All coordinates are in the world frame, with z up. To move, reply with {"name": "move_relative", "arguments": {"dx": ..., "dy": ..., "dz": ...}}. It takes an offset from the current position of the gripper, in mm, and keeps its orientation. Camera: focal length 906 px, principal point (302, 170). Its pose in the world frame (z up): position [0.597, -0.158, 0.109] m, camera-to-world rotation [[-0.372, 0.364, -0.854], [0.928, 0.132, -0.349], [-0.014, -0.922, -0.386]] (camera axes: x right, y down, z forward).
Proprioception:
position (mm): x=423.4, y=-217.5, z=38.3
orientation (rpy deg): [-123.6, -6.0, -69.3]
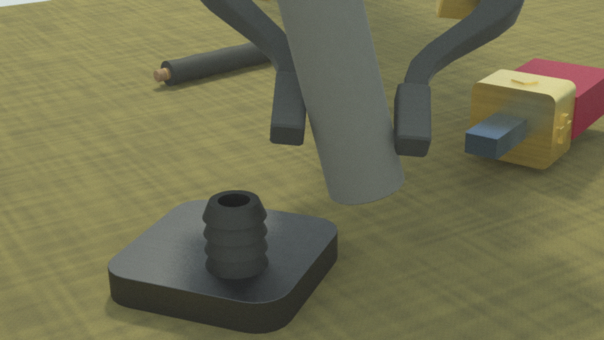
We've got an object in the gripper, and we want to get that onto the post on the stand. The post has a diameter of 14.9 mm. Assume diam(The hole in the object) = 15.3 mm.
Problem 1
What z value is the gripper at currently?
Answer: 38.3 mm
